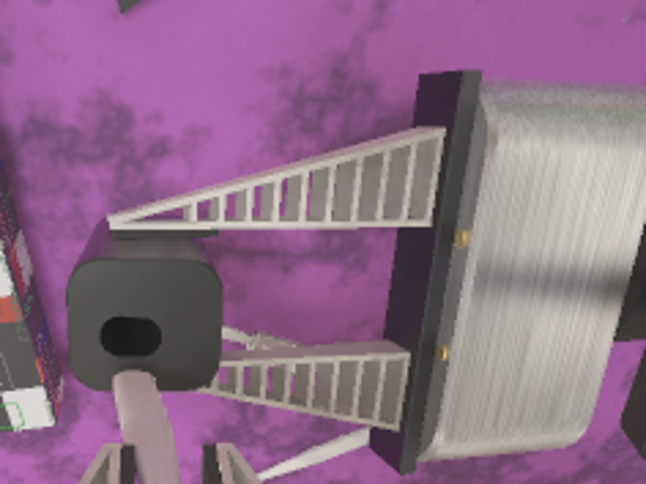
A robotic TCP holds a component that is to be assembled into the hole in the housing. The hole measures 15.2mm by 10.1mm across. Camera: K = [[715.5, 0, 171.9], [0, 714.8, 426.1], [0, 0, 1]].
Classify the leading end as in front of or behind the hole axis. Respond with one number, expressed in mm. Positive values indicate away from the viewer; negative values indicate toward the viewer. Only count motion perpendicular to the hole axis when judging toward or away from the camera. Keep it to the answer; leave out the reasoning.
9

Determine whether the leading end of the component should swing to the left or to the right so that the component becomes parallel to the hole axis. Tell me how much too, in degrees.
right, 7°

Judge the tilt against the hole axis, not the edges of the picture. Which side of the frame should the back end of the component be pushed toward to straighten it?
Left

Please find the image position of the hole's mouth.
[130, 336]

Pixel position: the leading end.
[131, 376]

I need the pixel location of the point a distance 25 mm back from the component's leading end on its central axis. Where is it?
[142, 414]

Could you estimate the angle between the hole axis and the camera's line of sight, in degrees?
16°

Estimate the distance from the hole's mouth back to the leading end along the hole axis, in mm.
2 mm

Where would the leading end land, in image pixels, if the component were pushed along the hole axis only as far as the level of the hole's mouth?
[131, 373]

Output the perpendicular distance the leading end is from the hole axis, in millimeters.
9 mm
